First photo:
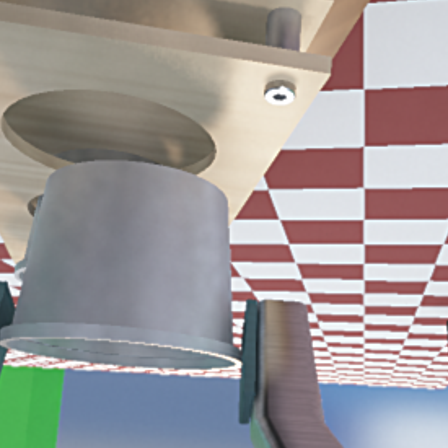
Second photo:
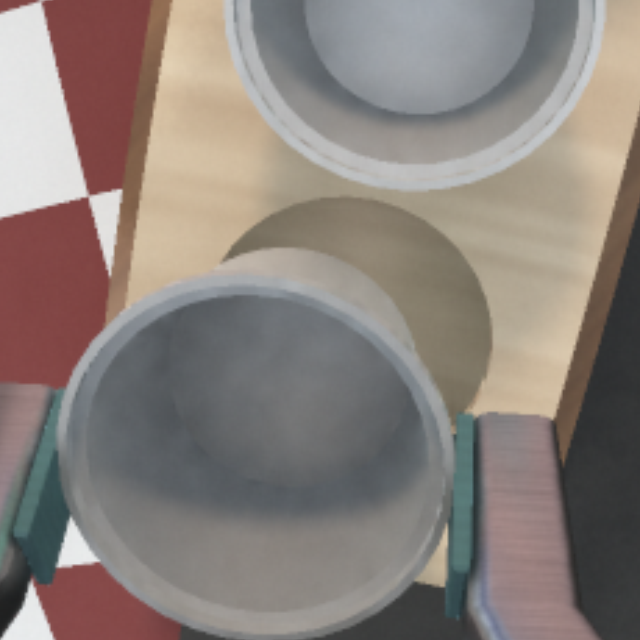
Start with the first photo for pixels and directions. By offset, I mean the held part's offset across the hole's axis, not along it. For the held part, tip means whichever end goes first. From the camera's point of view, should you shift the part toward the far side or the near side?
The far side

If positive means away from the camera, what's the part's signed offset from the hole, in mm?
-2 mm

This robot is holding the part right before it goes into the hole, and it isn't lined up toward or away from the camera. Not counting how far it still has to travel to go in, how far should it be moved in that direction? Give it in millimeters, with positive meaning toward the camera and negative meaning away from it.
-2 mm

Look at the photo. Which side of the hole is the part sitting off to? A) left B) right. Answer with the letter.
B

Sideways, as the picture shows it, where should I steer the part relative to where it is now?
Further left
